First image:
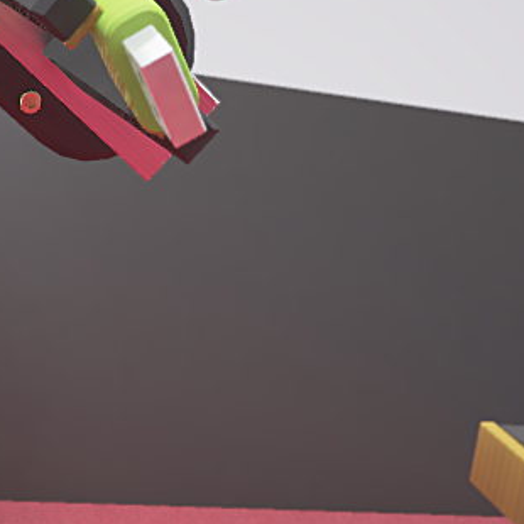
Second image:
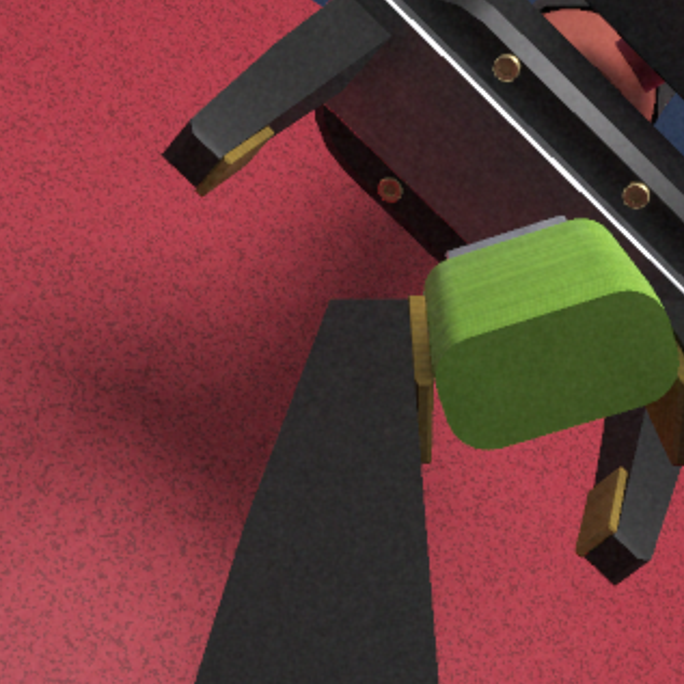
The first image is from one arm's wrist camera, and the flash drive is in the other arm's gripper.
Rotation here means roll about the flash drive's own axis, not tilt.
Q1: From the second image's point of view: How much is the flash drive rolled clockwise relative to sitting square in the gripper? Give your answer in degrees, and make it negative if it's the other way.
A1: -19
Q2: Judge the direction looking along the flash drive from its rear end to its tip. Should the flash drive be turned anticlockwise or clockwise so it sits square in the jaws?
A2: Clockwise
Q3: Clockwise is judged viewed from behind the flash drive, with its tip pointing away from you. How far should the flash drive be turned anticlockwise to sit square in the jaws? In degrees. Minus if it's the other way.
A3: -19
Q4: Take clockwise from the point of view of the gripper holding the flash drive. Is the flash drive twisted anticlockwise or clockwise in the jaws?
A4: Anticlockwise
